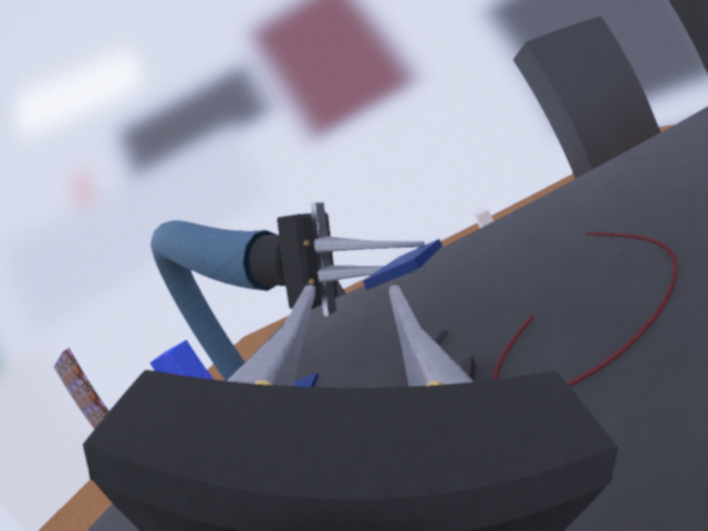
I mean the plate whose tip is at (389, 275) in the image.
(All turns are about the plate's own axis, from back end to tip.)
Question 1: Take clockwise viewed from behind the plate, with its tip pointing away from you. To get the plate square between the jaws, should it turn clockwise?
no

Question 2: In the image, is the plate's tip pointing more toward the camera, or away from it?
toward
